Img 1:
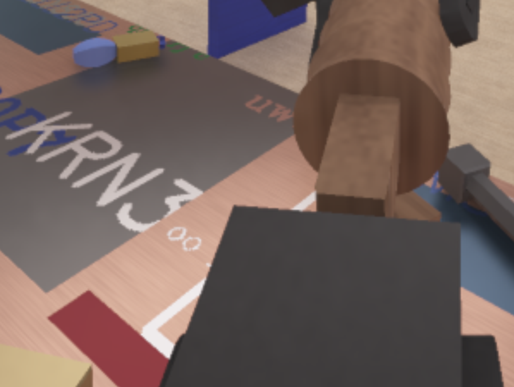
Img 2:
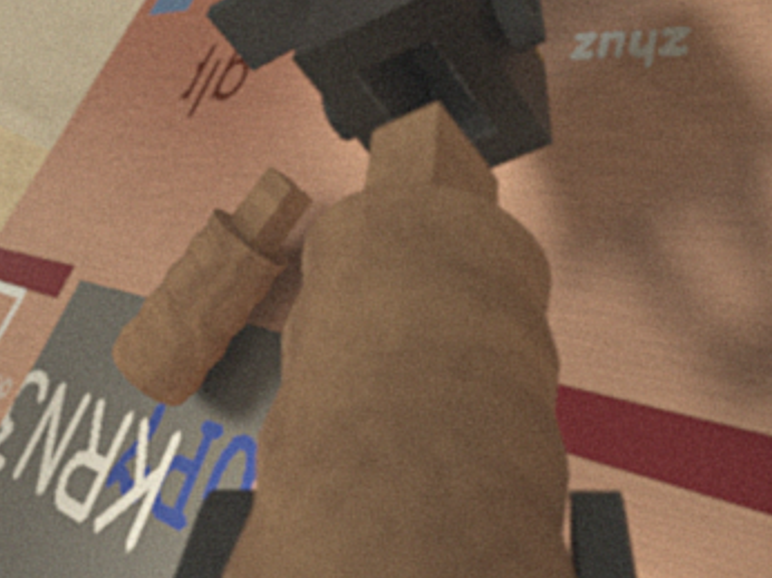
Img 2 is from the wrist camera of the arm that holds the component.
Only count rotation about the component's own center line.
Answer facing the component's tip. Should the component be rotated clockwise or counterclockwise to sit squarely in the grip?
counterclockwise
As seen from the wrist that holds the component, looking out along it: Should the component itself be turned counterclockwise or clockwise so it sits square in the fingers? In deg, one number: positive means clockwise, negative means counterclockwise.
29
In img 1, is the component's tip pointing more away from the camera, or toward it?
toward
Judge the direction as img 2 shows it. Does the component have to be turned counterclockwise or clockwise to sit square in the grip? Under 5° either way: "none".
clockwise
